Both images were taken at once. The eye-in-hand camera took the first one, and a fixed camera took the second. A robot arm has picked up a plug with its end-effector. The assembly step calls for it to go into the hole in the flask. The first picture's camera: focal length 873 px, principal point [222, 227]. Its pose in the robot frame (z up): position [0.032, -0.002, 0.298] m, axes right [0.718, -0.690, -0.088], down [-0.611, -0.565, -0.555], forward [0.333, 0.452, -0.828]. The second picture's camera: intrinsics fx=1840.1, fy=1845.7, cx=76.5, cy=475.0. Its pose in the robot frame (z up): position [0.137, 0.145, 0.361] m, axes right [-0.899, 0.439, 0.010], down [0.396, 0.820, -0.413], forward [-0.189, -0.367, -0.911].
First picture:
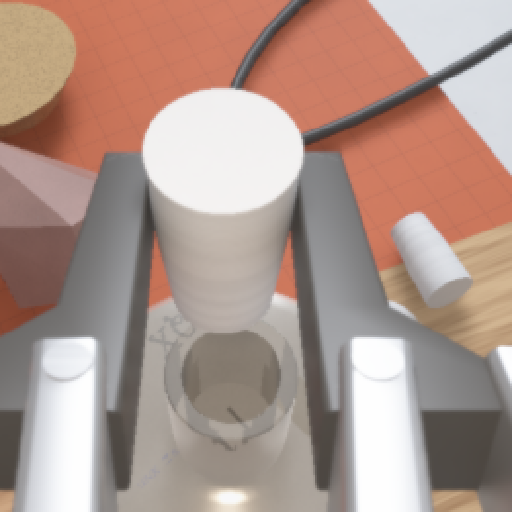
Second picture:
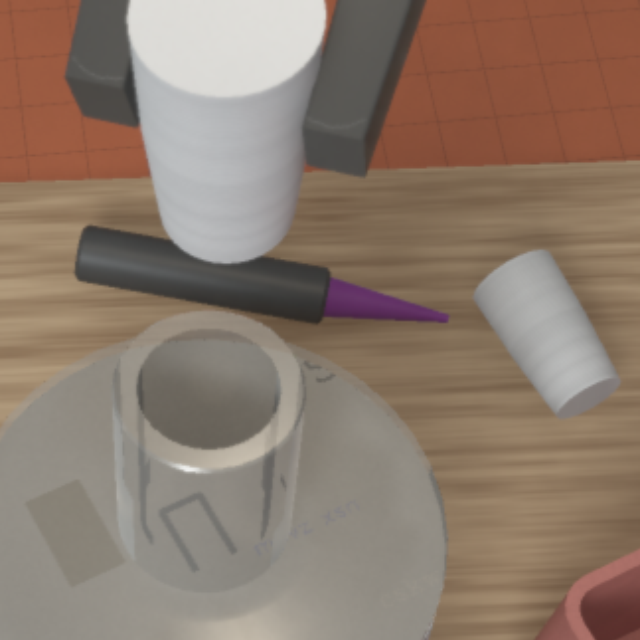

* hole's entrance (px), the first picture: [231, 373]
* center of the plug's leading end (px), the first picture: [222, 288]
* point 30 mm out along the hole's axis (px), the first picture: [232, 310]
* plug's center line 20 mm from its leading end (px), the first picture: [222, 210]
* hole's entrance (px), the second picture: [208, 387]
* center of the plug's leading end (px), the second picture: [227, 205]
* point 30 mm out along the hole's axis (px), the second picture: [213, 245]
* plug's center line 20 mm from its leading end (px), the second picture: [226, 96]
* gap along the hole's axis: 38.0 mm
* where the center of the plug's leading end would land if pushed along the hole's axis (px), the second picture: [219, 391]
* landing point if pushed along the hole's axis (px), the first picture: [223, 373]

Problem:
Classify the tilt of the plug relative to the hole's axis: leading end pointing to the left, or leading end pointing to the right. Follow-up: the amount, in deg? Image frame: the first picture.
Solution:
0.1° left

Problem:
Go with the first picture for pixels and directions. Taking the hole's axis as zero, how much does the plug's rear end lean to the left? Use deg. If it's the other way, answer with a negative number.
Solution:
-0.1

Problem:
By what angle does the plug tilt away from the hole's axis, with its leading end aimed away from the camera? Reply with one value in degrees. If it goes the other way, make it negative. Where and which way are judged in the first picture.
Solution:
-5.8

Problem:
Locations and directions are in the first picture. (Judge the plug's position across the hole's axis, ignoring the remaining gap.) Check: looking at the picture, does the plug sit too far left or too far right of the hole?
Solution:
Too far left

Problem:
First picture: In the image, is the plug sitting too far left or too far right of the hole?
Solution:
Left
